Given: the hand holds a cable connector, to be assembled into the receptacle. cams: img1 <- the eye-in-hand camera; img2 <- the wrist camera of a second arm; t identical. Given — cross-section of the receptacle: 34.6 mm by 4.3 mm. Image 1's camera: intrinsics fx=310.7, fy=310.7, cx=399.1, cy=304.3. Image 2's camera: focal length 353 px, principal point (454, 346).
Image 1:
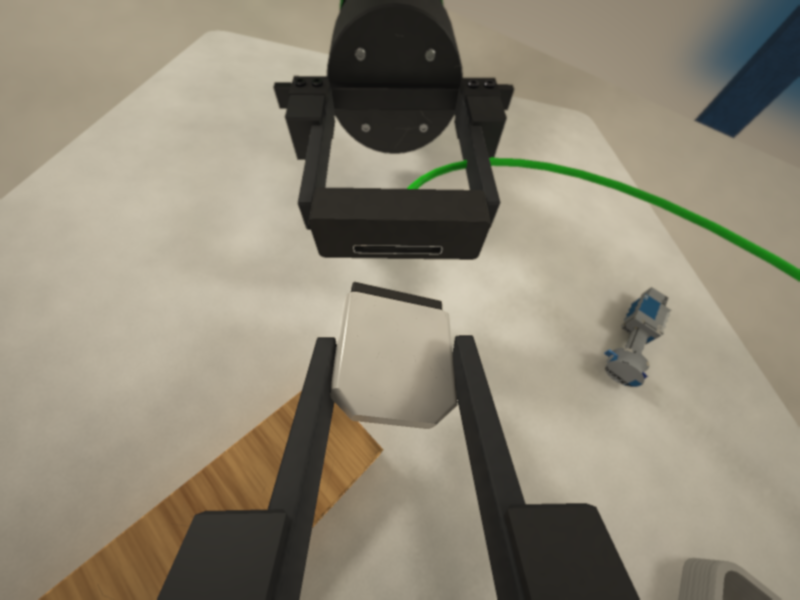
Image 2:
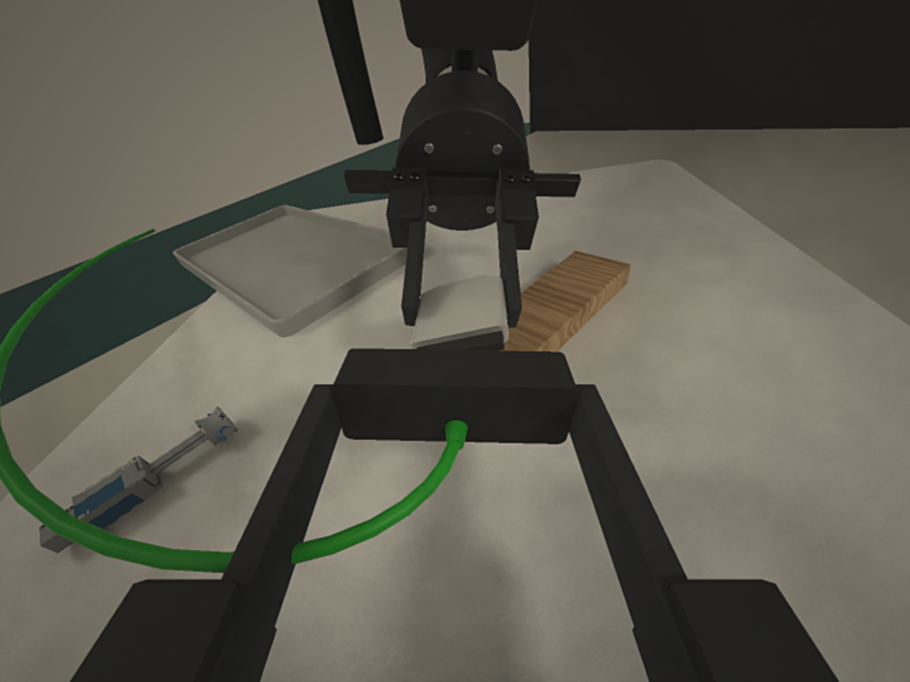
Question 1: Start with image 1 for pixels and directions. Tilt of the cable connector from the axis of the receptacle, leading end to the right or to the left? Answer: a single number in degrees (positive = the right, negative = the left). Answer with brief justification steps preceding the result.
Leading end at (397, 294)
30 mm back along its center line: (395, 370)
If it were straight, that would be at (397, 374)
The difference has a component of 1.9 px to the left
At about 3.17 px/mm, that's 1.9 / 3.17 = 0.6 mm
Its back end leans asin(0.6 / 30) = 1° that way, so its leading end points to the right
Final answer: 1
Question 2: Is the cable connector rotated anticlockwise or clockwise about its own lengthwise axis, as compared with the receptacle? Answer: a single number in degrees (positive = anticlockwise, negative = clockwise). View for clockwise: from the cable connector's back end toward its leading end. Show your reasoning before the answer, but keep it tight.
Across its leading end, its midline runs from (352, 284) to (440, 303)
Matched to the receptacle, that would run from (351, 292) to (444, 295)
So it's rolled about 17° clockwise
Final answer: -17
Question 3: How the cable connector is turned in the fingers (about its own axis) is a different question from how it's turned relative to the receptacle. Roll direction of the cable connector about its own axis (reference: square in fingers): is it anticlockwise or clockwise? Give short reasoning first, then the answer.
Across its leading end, its midline runs from (352, 284) to (440, 303)
Square in the fingers, that would run from (351, 293) to (444, 295)
So it's rolled about 18° clockwise
Final answer: Clockwise
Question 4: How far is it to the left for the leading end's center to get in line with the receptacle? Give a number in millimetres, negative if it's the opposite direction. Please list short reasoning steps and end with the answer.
Leading end at (397, 294), receptacle at (397, 249)
Gap along the axis ≈ 20.0 mm
Pushed straight in, it lands at (398, 251)
Its miss has a component of 0.3 px to the right
Scale that way ≈ 2.51 px/mm
Offset = 0.3 / 2.51 = 0.1 mm
Final answer: 0.1
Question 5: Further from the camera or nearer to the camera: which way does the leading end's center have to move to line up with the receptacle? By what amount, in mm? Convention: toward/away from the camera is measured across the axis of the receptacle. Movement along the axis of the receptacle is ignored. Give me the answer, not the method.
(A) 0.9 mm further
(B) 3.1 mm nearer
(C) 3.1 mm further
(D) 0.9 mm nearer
D
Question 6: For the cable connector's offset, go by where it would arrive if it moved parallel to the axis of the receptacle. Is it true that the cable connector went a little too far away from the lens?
Yes
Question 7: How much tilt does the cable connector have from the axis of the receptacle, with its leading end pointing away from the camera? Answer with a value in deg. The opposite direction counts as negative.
7
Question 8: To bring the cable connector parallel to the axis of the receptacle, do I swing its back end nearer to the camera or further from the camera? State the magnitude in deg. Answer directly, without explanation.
7° further
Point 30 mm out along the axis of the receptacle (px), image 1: (397, 317)
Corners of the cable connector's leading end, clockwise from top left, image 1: (353, 280), (442, 300), (438, 306), (350, 287)
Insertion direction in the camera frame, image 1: [0.00, -0.87, 0.49]
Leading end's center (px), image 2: (458, 354)
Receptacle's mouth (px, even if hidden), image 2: (457, 389)
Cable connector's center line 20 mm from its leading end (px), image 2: (460, 320)
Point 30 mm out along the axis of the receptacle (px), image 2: (459, 337)
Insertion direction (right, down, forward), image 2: [-0.03, 0.59, -0.81]
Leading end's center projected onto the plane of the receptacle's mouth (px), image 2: (457, 391)
